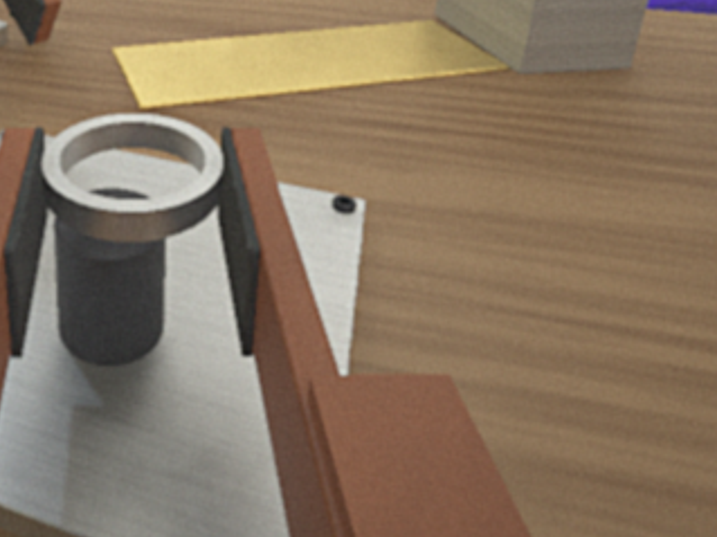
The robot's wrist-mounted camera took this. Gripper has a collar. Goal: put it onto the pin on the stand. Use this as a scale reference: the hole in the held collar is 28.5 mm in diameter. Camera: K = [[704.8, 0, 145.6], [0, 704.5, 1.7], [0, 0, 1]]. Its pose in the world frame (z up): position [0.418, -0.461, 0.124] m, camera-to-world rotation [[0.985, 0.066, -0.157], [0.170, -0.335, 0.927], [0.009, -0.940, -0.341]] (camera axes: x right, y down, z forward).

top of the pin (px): (110, 221)
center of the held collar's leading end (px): (132, 185)
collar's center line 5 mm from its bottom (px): (132, 163)
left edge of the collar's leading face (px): (44, 187)
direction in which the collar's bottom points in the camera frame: [0.00, 0.95, 0.33]
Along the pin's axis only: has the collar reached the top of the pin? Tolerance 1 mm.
no
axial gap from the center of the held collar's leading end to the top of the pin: 9.7 mm
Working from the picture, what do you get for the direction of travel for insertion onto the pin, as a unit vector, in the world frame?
[0.00, 0.00, -1.00]
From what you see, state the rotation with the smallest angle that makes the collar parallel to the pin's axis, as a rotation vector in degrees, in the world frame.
[1, 0, 0]
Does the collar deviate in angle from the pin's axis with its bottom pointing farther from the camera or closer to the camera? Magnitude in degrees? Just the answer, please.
1° closer
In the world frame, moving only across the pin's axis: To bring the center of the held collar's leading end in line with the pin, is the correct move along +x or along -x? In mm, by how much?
4.8 mm -x
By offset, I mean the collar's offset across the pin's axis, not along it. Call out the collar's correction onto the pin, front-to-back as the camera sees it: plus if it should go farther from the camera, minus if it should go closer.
+1.9 mm
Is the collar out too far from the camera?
No
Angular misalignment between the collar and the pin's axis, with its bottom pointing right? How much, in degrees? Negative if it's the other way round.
0
